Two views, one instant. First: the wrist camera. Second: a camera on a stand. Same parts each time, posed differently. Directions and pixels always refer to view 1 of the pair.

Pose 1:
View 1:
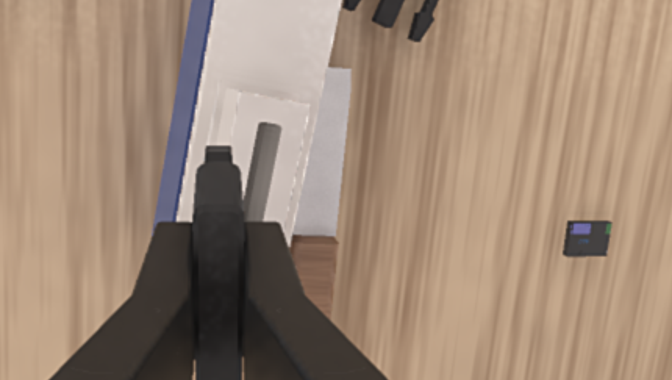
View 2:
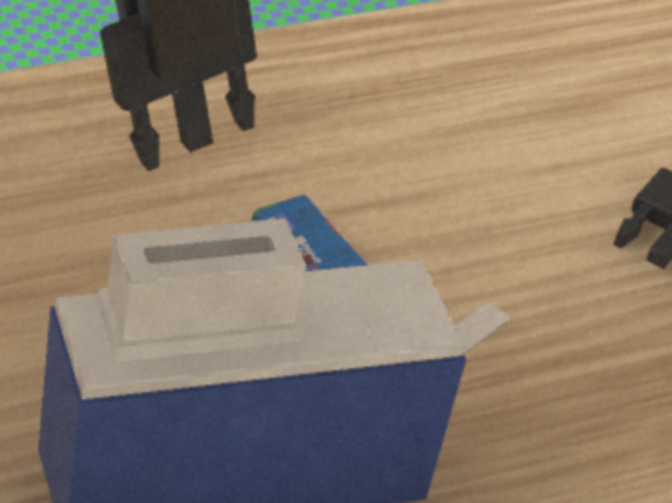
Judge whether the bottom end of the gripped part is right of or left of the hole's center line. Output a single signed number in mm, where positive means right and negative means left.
-14
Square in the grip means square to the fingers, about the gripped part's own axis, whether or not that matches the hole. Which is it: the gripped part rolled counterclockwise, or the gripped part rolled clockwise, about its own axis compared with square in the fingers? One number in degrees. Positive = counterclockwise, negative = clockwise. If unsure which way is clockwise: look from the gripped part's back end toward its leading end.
0
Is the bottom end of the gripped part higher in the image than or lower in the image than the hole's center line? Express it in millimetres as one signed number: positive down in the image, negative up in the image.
0
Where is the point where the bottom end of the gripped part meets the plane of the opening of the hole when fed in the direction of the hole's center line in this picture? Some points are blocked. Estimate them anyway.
[204, 192]

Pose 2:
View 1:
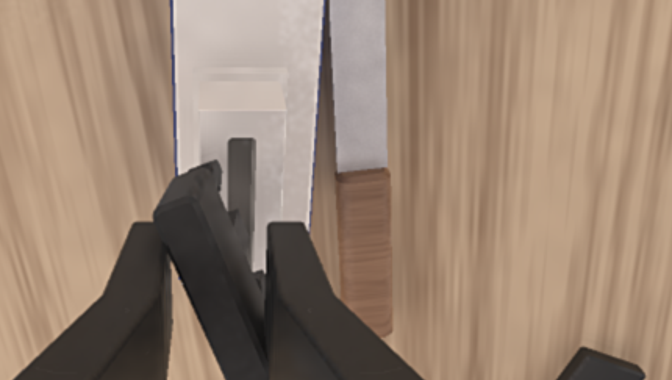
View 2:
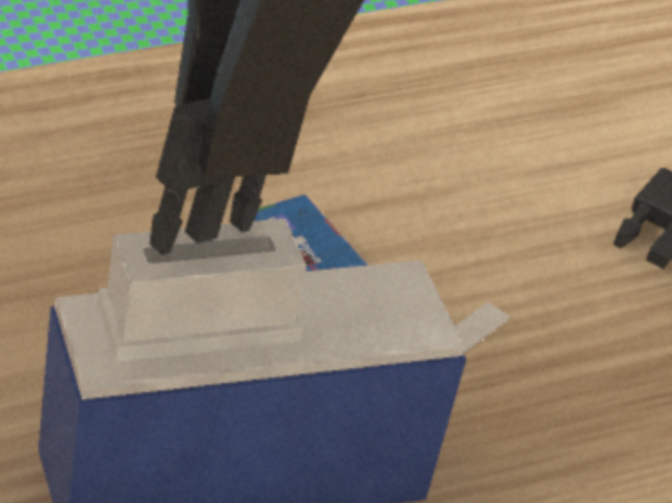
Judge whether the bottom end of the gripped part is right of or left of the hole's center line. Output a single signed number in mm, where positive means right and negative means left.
-2
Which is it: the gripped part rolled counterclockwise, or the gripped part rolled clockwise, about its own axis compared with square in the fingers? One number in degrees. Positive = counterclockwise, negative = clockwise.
22
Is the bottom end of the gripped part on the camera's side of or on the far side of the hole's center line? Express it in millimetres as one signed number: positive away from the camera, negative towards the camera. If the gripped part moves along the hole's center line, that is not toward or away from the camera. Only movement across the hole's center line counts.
2
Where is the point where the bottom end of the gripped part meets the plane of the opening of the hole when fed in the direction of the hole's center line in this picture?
[231, 219]
